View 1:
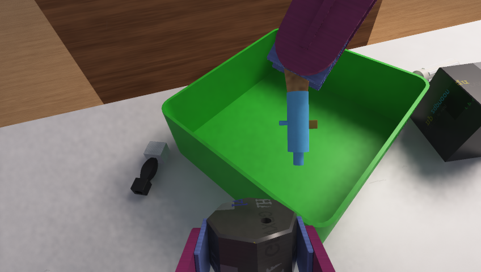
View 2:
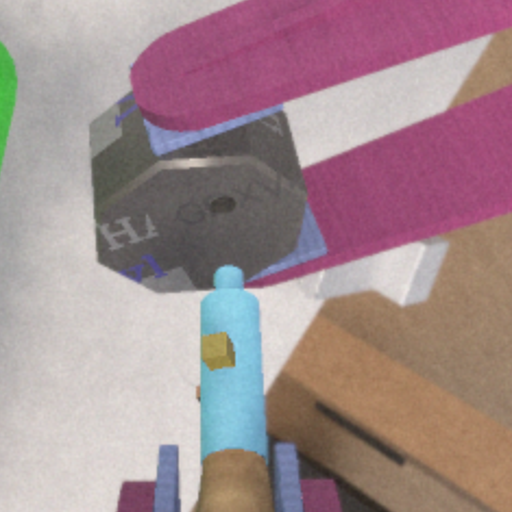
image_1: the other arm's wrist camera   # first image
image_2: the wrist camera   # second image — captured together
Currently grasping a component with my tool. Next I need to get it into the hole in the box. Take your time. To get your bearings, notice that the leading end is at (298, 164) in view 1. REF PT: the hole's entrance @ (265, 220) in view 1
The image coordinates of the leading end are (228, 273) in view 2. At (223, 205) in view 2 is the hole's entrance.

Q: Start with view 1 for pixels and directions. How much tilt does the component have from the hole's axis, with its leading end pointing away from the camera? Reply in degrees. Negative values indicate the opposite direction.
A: -7
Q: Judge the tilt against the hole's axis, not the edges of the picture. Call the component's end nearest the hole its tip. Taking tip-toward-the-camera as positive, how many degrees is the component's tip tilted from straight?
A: 7 degrees
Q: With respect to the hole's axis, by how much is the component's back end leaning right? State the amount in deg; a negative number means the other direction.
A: 0
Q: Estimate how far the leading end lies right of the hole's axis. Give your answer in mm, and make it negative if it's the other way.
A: 13.6
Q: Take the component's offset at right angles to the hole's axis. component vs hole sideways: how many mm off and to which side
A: 13.6 mm, right
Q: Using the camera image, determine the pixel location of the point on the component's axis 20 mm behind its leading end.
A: (297, 114)
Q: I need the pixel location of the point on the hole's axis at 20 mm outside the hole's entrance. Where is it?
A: (264, 174)
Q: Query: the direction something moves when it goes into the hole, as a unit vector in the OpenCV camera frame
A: [0.05, 0.99, 0.16]
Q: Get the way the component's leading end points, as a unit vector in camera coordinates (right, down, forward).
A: [0.02, 1.00, 0.04]
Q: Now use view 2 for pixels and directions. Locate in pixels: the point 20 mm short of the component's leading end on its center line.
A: (232, 399)
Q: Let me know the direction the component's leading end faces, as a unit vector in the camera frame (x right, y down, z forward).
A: [0.01, -0.73, 0.69]
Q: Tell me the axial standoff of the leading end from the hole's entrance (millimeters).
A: 23.9
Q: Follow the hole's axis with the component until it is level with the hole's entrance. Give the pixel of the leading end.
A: (207, 154)
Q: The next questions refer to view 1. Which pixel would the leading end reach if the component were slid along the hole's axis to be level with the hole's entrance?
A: (299, 220)
